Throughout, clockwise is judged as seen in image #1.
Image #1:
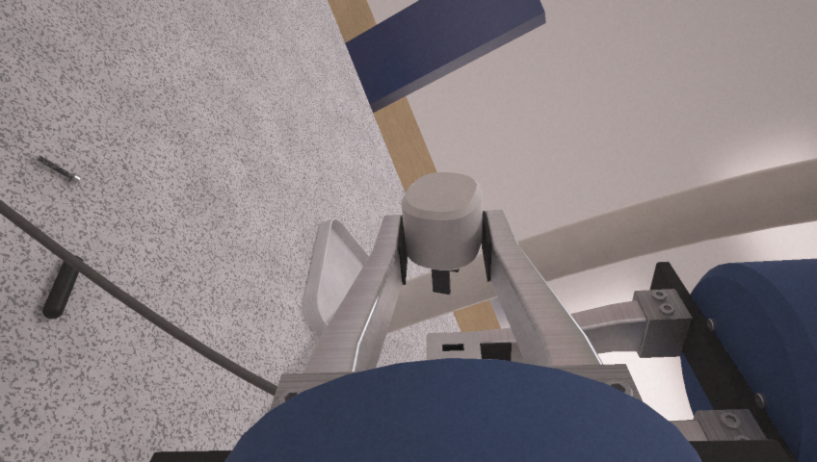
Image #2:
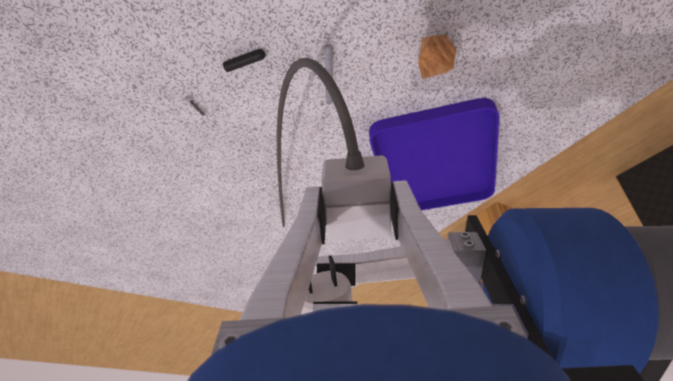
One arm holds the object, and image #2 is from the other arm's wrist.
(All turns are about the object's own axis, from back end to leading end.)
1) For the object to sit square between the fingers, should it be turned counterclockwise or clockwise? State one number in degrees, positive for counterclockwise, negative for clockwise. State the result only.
17
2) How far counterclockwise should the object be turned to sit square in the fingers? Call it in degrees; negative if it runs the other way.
17
